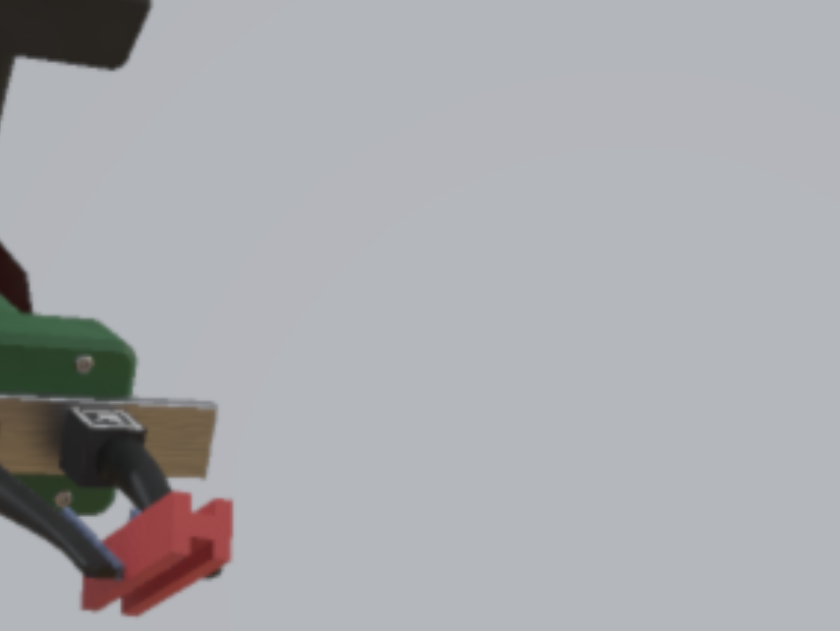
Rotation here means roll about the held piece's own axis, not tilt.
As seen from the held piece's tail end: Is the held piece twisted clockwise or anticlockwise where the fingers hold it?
anticlockwise
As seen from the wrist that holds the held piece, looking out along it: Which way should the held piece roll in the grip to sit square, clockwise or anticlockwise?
clockwise
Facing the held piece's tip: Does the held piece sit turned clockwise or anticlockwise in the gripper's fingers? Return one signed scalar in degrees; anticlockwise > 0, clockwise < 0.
-8
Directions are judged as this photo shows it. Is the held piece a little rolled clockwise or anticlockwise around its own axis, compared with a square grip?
clockwise
